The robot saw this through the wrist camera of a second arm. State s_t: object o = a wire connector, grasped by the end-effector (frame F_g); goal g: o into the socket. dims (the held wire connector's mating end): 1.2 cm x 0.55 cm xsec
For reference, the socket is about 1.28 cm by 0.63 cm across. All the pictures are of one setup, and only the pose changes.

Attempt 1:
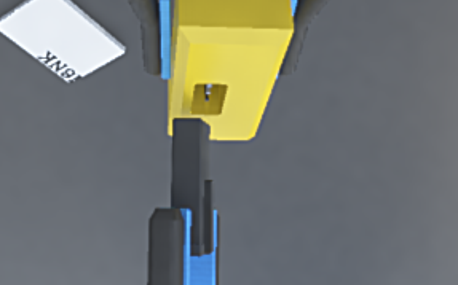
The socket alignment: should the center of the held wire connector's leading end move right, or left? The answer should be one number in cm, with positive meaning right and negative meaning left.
0.32

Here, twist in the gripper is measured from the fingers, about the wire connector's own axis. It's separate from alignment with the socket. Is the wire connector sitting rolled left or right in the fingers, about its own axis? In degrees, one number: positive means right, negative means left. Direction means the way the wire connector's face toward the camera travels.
10

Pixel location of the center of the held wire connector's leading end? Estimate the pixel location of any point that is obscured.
(192,121)

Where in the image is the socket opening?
(208,100)

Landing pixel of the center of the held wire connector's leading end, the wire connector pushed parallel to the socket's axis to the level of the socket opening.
(191,105)

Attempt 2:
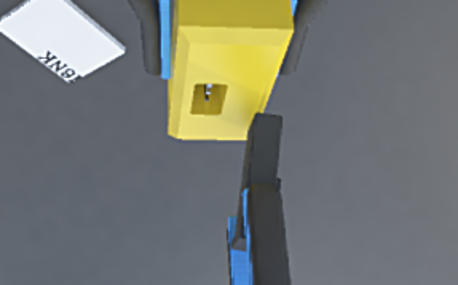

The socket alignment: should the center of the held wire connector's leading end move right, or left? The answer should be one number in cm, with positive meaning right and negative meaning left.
-1.08

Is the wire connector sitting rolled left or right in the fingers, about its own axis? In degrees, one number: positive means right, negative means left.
-2

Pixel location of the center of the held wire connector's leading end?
(264,123)

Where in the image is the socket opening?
(208,100)

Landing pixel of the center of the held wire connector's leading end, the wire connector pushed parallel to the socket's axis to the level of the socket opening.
(264,118)

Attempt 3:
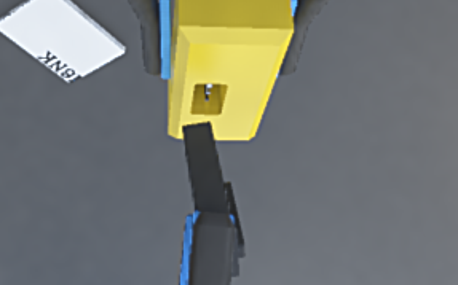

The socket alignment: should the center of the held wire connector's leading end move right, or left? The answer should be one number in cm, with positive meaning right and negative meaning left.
0.21

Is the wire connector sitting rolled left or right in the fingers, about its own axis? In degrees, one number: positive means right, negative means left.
-4

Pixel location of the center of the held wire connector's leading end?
(198,144)

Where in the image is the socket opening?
(208,100)

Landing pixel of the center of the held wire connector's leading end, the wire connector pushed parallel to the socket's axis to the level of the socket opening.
(197,104)
